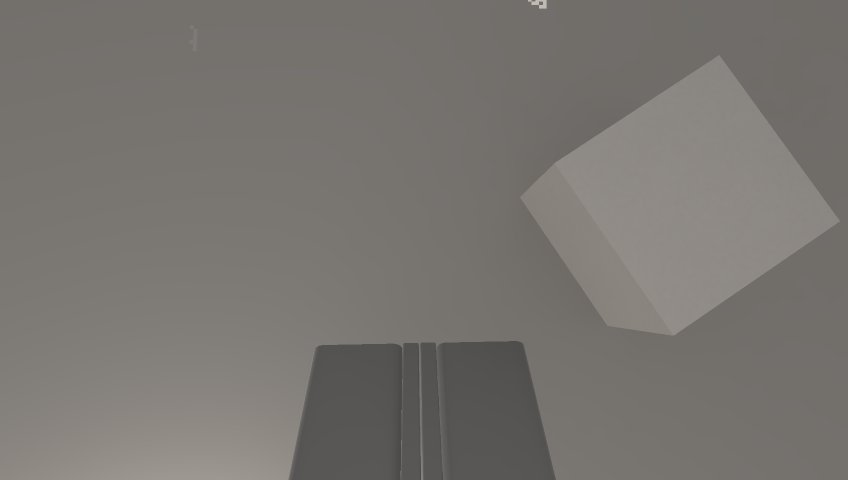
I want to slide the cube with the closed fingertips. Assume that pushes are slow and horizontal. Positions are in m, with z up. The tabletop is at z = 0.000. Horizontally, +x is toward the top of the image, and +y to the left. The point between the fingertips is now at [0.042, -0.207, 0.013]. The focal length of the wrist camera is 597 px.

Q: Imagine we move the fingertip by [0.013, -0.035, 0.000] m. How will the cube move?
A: It slides, and turns counterclockwise by about 45° (seen from above).

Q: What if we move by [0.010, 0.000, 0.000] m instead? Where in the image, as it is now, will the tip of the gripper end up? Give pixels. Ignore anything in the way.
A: [419, 299]
